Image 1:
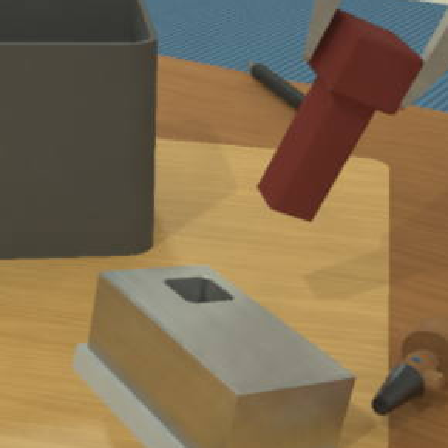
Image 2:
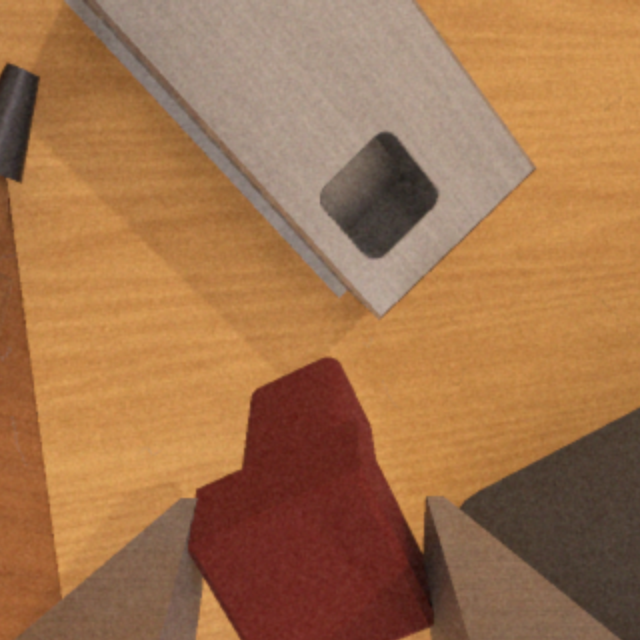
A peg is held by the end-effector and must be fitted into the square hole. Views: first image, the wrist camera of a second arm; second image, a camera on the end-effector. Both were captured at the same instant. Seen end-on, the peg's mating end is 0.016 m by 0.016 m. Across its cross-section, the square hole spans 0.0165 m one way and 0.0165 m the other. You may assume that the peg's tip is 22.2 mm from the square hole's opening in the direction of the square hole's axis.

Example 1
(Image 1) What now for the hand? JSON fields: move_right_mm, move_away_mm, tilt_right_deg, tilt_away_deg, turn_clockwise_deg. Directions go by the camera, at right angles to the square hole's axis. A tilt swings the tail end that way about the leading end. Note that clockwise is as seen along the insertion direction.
{"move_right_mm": -19.4, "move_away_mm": -28.1, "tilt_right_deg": -15, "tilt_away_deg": 4, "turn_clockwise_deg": -16}
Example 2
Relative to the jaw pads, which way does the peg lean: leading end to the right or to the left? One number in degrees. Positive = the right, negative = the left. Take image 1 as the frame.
0
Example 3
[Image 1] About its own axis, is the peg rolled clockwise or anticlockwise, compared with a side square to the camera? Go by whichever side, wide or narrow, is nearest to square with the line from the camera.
anticlockwise
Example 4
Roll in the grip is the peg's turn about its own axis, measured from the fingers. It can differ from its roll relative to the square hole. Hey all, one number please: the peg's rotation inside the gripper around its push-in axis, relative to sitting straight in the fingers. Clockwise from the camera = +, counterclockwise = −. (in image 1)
-25°
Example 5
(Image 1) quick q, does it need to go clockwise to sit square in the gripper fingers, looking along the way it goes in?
yes
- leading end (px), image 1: [284, 203]
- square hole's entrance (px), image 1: [198, 289]
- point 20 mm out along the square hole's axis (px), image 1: [212, 225]
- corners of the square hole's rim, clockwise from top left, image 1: [160, 279], [206, 275], [237, 299], [190, 303]
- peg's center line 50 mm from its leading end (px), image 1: [365, 58]
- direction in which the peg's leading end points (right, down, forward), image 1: [-0.42, 0.80, 0.43]
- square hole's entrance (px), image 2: [380, 197]
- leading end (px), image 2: [311, 415]
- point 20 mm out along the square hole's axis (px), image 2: [421, 226]
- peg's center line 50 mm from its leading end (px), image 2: [313, 558]
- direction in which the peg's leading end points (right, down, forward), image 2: [0.00, -0.45, 0.89]
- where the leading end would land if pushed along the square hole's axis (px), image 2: [278, 367]
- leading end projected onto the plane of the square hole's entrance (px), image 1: [268, 269]
